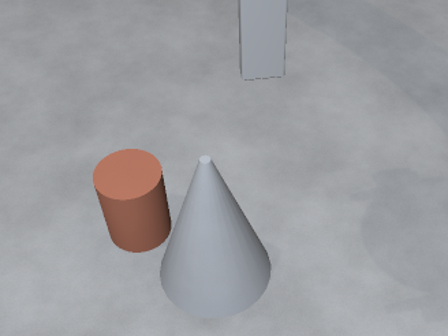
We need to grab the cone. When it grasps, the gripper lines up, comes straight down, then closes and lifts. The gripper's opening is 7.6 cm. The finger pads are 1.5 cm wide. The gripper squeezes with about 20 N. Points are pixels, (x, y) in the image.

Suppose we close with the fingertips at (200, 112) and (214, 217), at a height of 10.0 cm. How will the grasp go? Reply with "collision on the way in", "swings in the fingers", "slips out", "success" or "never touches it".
success
